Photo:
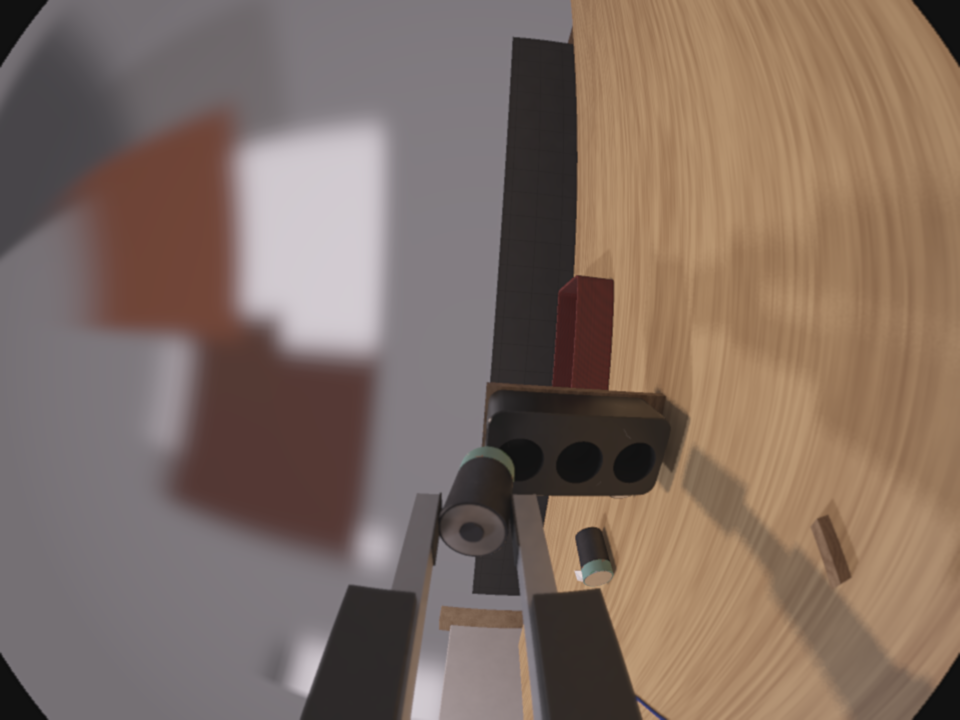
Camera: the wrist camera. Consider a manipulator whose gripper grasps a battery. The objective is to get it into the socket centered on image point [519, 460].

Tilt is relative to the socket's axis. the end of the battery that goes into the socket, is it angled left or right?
right
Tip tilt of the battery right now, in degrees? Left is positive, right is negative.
-5°
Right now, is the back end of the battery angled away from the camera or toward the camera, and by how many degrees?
Toward the camera, 4 degrees
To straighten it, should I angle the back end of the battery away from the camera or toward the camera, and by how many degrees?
Away from the camera, 4 degrees
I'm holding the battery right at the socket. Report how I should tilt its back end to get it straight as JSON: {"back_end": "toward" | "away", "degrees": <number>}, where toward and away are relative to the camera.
{"back_end": "away", "degrees": 4}
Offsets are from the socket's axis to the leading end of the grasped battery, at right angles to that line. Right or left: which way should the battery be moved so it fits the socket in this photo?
right
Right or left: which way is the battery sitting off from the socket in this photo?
left
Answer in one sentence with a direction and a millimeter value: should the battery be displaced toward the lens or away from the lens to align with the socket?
It should be displaced 4.6 mm away from the lens.
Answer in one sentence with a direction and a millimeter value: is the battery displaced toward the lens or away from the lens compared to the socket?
It is displaced 4.6 mm toward the lens.
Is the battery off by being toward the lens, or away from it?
Toward the lens, 4.6 mm.
